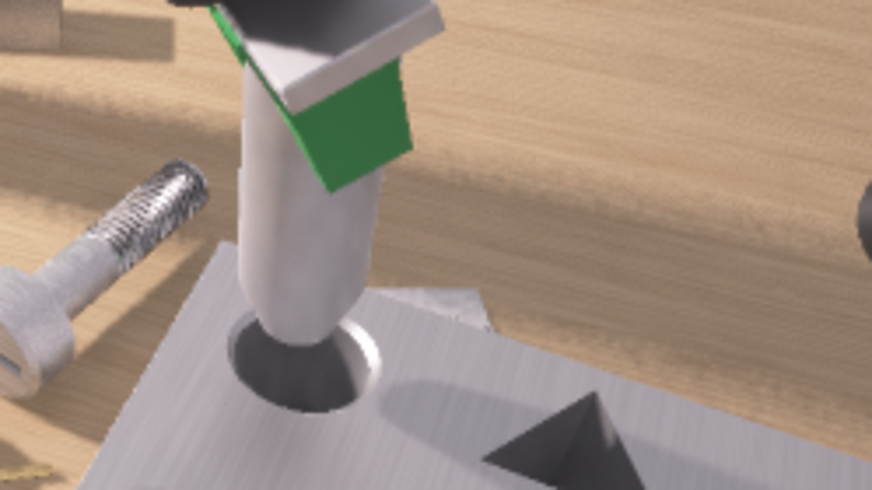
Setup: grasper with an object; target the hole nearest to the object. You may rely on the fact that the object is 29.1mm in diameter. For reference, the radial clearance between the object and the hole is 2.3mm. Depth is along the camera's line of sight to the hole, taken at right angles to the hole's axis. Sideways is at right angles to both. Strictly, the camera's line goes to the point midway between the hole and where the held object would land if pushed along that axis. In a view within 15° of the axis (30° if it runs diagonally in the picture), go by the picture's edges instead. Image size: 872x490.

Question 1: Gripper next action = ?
Swing the object's top 4° to the right and 10° away from the viewer, pivoting on its tip. Move the object 3 mm to the right and 3 mm away from the viewer. Then guide it straight in.
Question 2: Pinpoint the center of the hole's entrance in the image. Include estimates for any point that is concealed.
x=302, y=355
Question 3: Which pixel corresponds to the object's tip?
x=297, y=312
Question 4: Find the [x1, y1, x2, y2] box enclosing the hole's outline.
[234, 306, 371, 407]
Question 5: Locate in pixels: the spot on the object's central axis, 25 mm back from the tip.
x=303, y=250
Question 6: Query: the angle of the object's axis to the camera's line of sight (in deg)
35
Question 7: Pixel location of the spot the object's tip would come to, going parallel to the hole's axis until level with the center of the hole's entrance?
x=287, y=359
